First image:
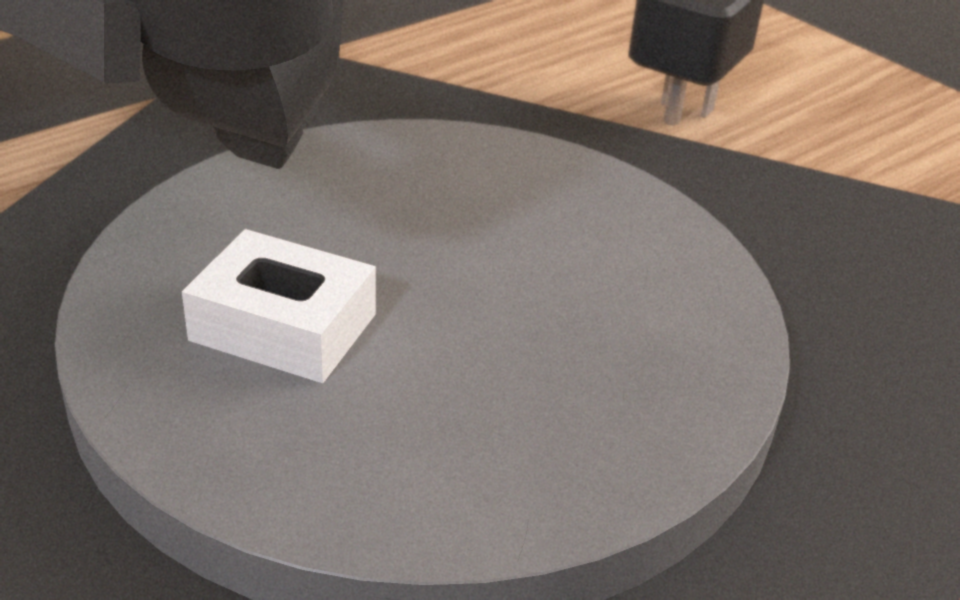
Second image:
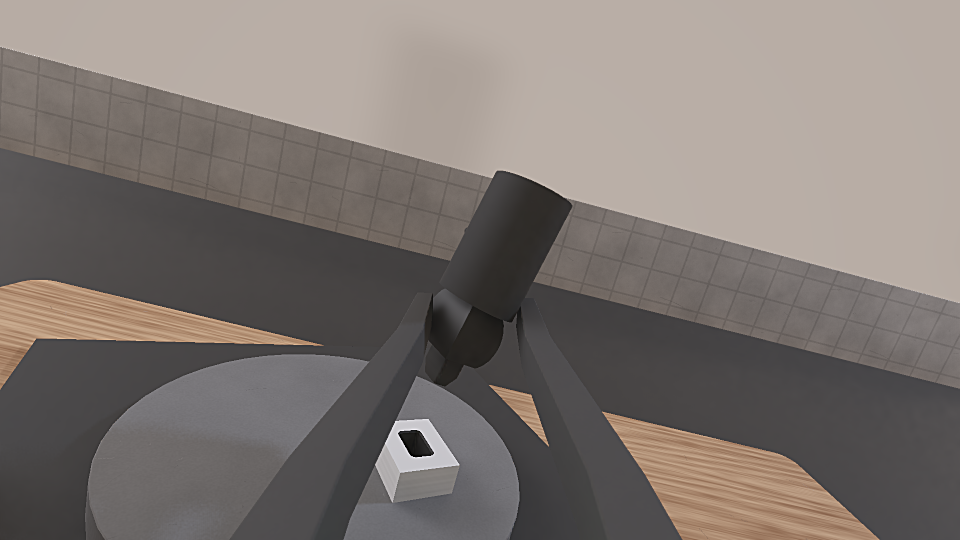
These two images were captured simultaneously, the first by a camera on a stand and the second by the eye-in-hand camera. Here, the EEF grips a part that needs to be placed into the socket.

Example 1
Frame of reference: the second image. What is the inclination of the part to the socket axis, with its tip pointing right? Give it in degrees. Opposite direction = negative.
-13
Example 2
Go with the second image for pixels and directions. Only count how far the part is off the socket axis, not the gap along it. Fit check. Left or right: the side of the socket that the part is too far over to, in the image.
Right
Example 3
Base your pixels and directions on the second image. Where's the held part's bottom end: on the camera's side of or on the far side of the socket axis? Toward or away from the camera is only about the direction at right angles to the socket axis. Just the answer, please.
camera's side
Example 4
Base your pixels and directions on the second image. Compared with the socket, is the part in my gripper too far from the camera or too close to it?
It's too close to the camera.
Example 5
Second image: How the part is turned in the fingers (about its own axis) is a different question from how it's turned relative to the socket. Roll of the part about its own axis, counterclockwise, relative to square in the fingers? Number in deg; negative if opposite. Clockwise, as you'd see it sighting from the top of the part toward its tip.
+31
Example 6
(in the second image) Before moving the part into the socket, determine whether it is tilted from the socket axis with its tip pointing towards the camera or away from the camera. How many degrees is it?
towards, 9 degrees
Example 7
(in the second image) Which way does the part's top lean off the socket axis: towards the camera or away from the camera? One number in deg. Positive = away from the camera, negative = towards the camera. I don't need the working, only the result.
+9
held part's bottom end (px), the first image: (264, 152)
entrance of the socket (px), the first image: (280, 278)
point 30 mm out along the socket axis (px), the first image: (272, 137)
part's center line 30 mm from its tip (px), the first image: (229, 10)
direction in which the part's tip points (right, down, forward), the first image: [0.03, 0.61, 0.79]
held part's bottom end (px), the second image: (435, 378)
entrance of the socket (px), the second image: (415, 443)
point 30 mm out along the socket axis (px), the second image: (435, 367)
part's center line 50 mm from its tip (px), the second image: (502, 248)
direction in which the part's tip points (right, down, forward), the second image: [-0.46, 0.89, 0.05]
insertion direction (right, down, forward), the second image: [-0.25, 0.94, 0.21]
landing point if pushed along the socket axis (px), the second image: (417, 445)
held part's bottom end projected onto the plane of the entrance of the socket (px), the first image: (272, 276)
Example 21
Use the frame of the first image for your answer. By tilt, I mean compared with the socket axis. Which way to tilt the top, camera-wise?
Away from the camera.
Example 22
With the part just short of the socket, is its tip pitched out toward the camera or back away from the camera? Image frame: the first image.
Back away from the camera
